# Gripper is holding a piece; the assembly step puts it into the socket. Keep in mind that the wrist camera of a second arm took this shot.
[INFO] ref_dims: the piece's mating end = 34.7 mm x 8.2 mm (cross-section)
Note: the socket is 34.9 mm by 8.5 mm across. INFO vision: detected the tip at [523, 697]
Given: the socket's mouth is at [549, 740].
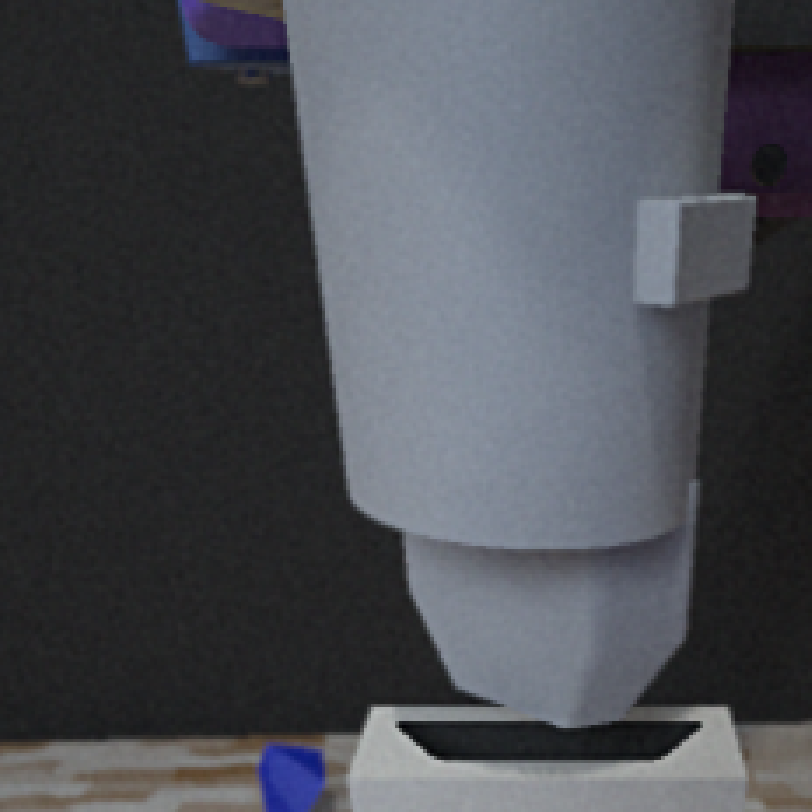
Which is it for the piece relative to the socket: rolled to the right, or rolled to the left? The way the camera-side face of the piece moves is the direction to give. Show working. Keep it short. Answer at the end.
Across its tip, its midline runs from [449, 669] to [604, 727]
Matched to the socket, that would run from [424, 696] to [622, 697]
So it's rolled about 36° to the left
Answer: left
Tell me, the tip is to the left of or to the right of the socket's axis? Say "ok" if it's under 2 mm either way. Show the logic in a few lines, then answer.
Tip at [523, 697], socket at [549, 740]
Gap along the axis ≈ 4.7 mm
Pushed straight in, it lands at [524, 734]
Its miss has a component of 24.4 px to the left
Scale that way ≈ 9.01 px/mm
Offset = 24.4 / 9.01 = 2.7 mm
Answer: left
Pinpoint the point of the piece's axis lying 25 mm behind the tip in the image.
[516, 459]
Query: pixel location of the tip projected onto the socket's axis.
[548, 702]
